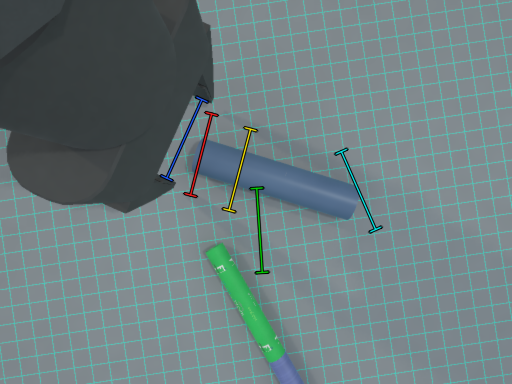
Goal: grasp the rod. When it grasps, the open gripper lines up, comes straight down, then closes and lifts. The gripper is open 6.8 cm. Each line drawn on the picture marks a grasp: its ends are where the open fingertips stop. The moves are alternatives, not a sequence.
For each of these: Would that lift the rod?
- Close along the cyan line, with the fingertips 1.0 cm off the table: No
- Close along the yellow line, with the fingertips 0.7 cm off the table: Yes
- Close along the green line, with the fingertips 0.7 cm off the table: No
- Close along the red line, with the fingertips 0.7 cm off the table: Yes
